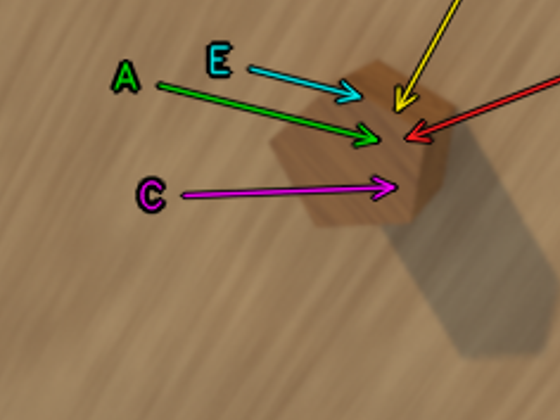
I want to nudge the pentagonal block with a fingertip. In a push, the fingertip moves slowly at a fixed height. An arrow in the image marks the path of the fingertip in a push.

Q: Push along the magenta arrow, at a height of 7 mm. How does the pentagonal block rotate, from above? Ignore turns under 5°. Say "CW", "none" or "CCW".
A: CCW
